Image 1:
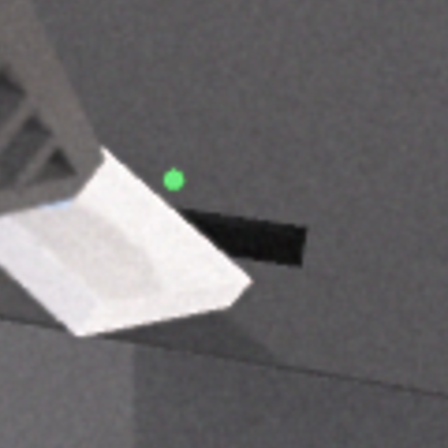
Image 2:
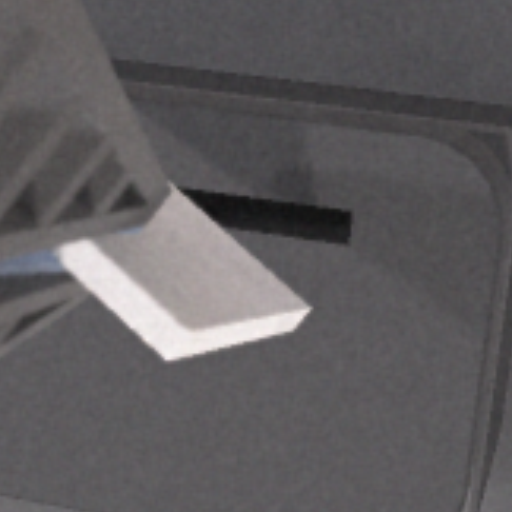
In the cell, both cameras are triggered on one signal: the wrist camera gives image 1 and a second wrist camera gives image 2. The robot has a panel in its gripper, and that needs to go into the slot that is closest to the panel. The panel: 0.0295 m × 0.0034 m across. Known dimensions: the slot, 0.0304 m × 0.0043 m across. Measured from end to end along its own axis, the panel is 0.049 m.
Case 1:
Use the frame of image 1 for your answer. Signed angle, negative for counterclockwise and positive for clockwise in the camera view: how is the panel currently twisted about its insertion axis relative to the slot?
32°
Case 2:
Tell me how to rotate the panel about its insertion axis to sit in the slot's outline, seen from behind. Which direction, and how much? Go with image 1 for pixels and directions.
Counterclockwise, 32 degrees
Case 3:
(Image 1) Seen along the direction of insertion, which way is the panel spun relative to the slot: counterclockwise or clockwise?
It's spun clockwise.
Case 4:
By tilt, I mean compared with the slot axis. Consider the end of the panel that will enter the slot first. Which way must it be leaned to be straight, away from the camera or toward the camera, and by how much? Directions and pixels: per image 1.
Toward the camera, 5°
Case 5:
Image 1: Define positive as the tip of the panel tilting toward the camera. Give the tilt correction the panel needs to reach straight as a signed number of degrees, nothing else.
5
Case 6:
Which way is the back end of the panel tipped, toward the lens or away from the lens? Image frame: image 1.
Toward the lens
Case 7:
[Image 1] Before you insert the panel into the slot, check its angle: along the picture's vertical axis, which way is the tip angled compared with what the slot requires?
Up
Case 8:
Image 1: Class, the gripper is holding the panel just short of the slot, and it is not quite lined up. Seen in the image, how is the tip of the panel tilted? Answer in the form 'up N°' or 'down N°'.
up 5°
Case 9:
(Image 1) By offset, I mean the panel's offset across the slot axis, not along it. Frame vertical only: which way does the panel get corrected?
Toward the bottom
